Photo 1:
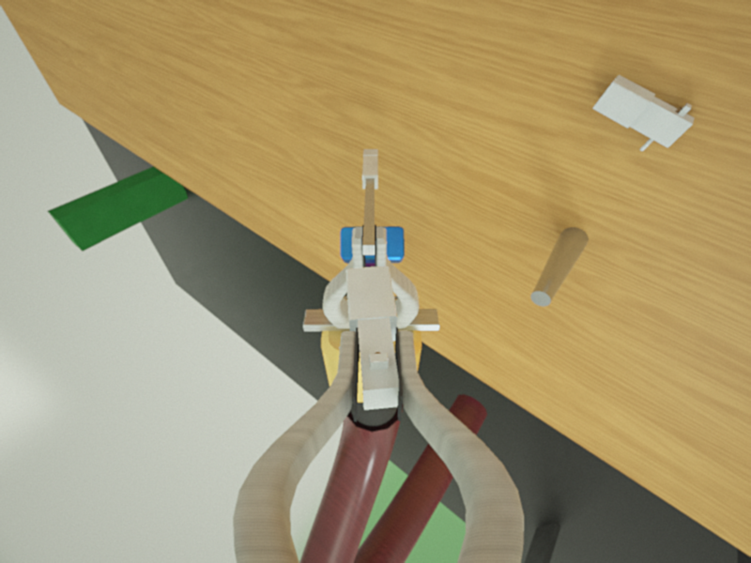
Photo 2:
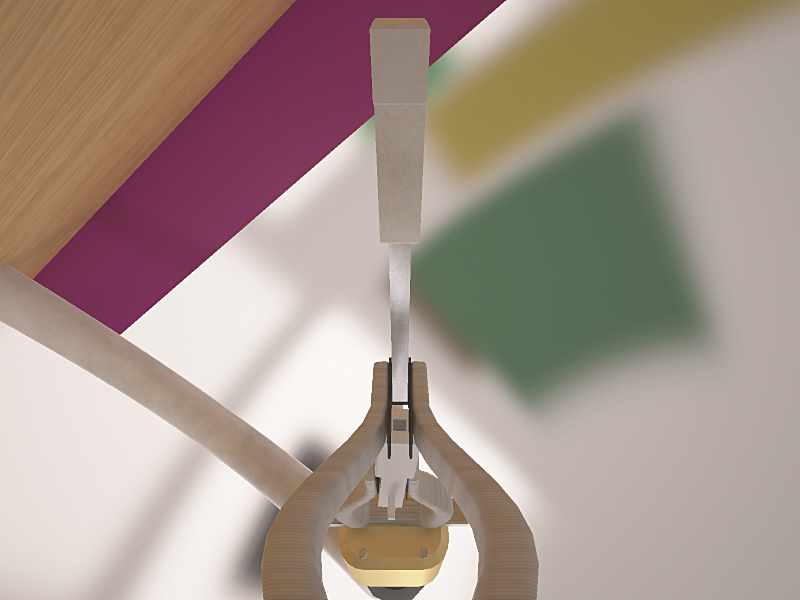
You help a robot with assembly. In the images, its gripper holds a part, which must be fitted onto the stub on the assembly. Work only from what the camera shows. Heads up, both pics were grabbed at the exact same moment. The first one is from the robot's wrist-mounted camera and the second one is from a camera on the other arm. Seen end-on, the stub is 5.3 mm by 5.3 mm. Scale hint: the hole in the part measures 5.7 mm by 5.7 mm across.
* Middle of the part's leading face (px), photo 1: [367, 281]
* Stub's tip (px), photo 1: [368, 249]
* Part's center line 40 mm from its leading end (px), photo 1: [377, 371]
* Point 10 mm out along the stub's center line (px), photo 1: [368, 263]
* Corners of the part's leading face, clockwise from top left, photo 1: [345, 268], [389, 265], [388, 292], [348, 295]
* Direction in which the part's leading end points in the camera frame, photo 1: [-0.10, -0.76, 0.64]
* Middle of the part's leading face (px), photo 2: [399, 425]
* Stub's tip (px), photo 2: [399, 395]
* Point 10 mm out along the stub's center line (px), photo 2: [399, 409]
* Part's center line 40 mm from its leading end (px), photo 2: [391, 479]
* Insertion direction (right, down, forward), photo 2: [0.00, -0.74, -0.67]
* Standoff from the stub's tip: 21.5 mm
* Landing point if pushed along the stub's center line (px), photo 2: [399, 395]
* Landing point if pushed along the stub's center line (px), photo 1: [368, 249]
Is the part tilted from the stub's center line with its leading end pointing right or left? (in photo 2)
Right
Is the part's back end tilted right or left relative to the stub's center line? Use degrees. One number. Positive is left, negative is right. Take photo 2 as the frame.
5
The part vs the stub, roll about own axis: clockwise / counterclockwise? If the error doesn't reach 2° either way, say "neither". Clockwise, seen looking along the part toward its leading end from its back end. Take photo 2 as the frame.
neither
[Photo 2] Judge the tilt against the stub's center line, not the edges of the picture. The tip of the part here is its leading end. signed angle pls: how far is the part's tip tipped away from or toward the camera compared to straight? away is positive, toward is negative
+8°
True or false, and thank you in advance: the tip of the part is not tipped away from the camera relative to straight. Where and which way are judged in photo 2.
False
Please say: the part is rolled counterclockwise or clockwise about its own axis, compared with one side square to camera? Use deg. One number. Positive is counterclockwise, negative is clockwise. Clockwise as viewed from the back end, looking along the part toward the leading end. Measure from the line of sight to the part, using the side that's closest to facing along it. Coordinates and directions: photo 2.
-8
